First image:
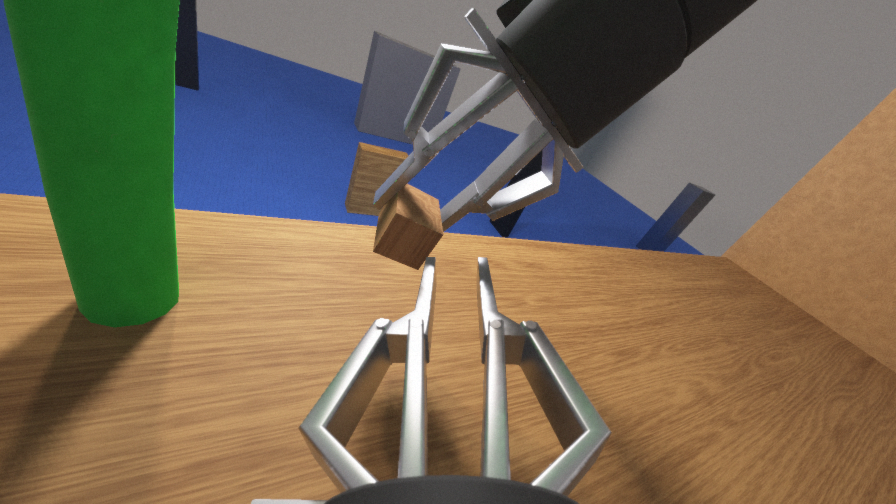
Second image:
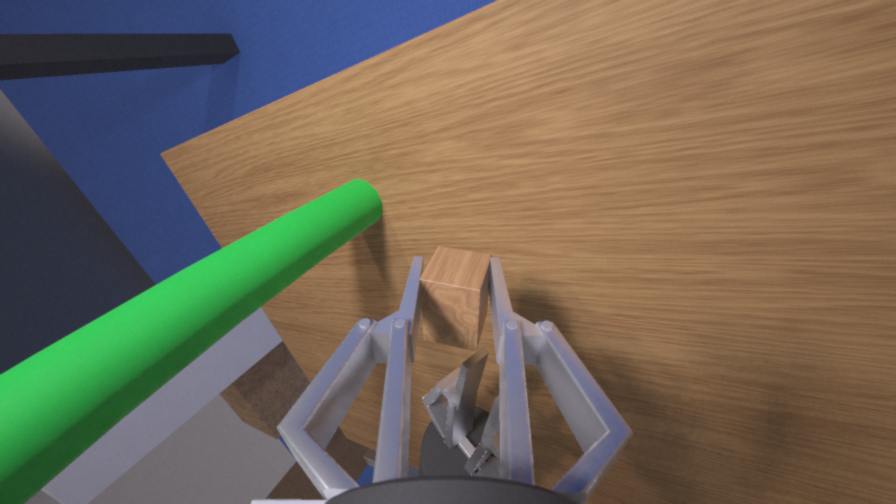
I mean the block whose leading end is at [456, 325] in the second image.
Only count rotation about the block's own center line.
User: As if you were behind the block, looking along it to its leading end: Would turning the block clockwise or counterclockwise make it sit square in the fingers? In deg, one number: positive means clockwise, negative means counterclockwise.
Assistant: -15

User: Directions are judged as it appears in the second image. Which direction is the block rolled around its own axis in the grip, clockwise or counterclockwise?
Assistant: Clockwise
